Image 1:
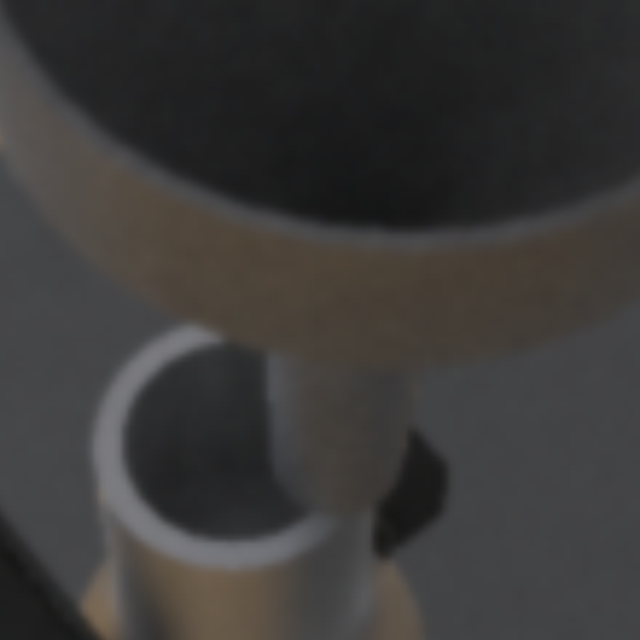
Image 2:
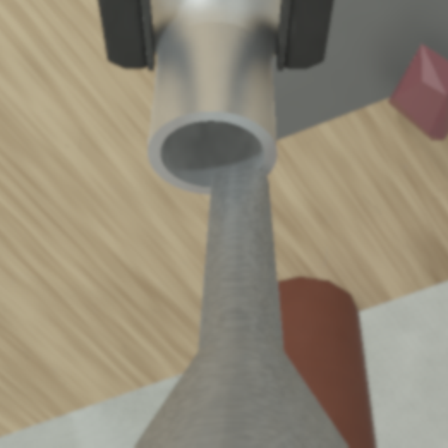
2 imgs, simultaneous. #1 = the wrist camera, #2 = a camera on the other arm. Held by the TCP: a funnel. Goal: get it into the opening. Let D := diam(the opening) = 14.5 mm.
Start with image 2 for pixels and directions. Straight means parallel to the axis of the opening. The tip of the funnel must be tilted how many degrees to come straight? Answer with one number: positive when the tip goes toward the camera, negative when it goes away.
-4°
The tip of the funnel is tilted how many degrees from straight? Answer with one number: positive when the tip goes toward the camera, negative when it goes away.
+4°
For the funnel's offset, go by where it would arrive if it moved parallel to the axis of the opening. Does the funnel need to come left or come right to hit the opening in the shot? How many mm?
Left, 4 mm
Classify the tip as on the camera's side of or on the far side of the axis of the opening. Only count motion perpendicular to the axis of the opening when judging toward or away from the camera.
Far side
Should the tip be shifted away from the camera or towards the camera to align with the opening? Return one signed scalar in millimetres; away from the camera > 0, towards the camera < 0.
-5
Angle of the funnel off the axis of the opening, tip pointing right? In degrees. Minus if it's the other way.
0
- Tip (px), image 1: (336, 455)
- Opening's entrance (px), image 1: (235, 438)
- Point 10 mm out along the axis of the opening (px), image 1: (230, 355)
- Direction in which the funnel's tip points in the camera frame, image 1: [-0.05, 0.63, 0.77]
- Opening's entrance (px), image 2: (212, 155)
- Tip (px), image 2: (240, 182)
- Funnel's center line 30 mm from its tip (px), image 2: (241, 405)
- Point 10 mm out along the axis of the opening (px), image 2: (210, 216)
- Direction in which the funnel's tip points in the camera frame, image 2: [0.02, -0.71, 0.71]
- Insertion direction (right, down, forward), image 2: [0.02, -0.66, 0.75]
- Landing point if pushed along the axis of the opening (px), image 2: (240, 179)
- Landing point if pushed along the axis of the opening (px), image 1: (336, 458)
